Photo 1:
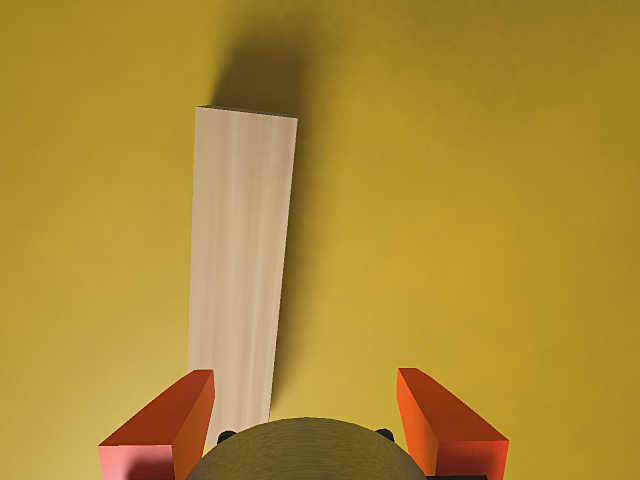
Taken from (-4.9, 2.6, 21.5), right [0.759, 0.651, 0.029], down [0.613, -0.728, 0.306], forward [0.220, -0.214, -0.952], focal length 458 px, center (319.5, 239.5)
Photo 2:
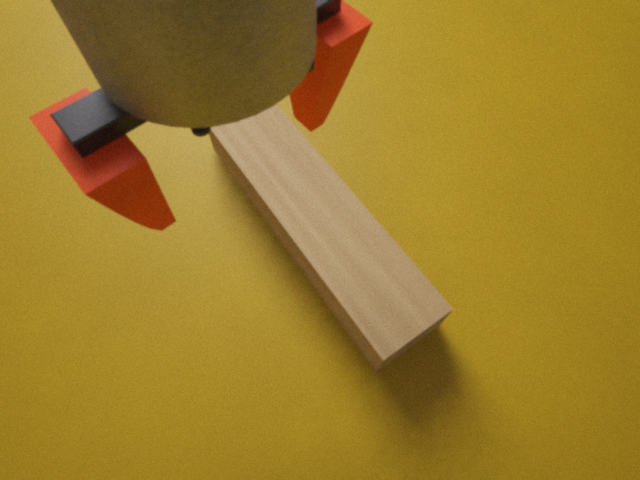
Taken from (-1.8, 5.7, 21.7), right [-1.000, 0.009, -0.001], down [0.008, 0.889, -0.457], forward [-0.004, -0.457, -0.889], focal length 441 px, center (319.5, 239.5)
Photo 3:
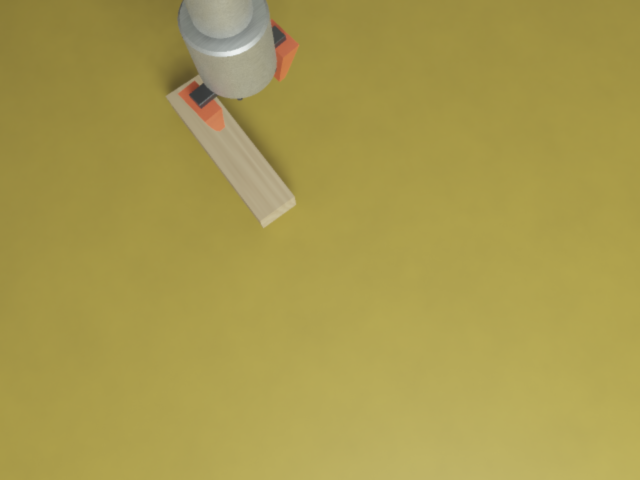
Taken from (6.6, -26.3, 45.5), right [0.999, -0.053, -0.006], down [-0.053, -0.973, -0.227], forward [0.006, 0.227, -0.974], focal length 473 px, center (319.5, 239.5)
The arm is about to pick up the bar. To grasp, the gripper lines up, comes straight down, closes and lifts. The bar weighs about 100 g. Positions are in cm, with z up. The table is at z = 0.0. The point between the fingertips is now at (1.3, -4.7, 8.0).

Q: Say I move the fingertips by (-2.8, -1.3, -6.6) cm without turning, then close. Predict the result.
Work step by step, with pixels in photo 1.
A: Open fingertips: (176, 284) and (310, 284)
Their height above the table: 1.4 cm
Way in: clear.
The fingers overlap it by 1.2 cm from their tips.
Width at the pads: 4.1 cm
Once gripped, the pads press on it about 5° from head-on.
Weight: about 100 g
Center of mass: (239, 287), 0.2 cm horizontally from the middle of where it's gripped
The pads can hold that.
Answer: It's held firmly, and lifts cleanly.

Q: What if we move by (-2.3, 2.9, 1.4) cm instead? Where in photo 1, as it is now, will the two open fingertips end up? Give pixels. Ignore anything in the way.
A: (201, 300) and (417, 299)

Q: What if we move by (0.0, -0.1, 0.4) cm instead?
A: (210, 392) and (397, 390)
